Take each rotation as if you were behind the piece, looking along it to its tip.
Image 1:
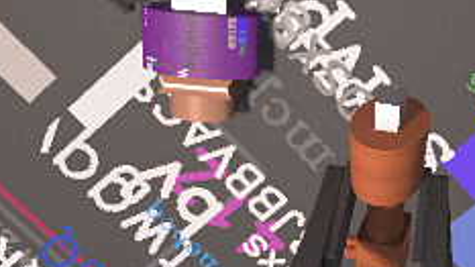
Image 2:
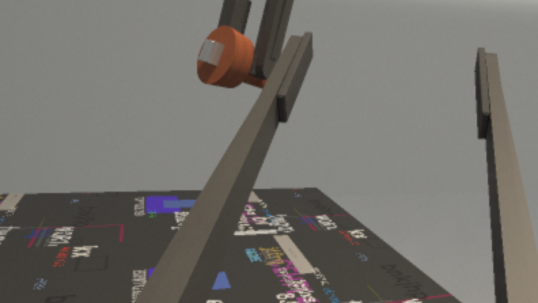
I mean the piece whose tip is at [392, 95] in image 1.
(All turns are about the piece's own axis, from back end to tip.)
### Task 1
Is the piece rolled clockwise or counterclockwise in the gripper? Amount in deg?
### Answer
counterclockwise, 7 deg
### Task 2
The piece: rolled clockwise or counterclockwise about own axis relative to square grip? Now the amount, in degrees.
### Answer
counterclockwise, 7 deg
